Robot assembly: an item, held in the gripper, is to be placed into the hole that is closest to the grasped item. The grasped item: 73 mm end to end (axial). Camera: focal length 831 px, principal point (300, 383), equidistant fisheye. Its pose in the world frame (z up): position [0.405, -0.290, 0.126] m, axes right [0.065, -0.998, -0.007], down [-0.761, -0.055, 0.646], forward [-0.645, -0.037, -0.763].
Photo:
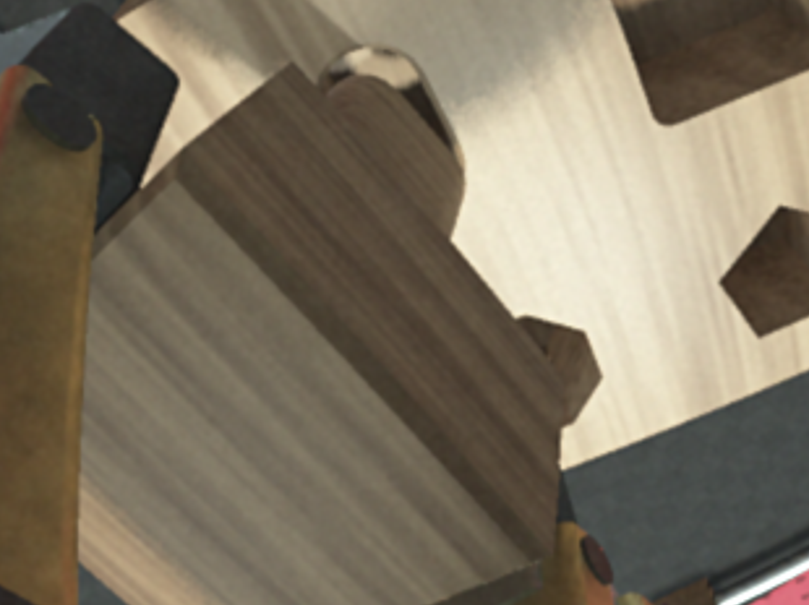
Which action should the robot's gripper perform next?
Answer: Tilt the item's back end 14.3° to the right and 8.5° further from the camera, pivoting on its tip. Roll it 15.7° clockwise, as seen from its back end. Then push it straight in.
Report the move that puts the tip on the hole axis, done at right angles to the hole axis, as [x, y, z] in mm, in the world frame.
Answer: [0.5, 0.5, 0.0]
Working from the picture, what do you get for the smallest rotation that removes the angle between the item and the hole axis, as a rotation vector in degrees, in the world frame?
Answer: [16, -3, 0]
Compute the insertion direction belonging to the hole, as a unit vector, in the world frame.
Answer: [0.00, 0.00, -1.00]
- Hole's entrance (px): (392, 134)
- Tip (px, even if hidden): (397, 146)
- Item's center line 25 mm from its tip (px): (357, 214)
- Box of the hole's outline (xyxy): [321, 50, 458, 211]
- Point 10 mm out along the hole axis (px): (399, 163)
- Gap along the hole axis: 3.1 mm
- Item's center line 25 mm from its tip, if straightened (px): (417, 233)
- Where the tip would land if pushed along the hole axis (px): (395, 137)
